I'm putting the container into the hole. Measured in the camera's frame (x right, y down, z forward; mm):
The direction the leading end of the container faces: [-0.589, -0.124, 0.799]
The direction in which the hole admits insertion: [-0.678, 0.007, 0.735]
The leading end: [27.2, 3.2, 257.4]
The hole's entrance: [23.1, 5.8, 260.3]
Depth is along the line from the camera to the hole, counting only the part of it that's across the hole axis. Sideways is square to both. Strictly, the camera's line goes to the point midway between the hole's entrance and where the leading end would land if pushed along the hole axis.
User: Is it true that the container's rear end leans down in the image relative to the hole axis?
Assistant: yes

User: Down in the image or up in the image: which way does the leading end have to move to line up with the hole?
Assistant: down

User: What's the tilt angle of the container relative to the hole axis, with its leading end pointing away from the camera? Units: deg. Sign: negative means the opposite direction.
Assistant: 6

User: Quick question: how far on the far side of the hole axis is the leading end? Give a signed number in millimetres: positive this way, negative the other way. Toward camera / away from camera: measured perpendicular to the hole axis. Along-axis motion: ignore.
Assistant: 1.0
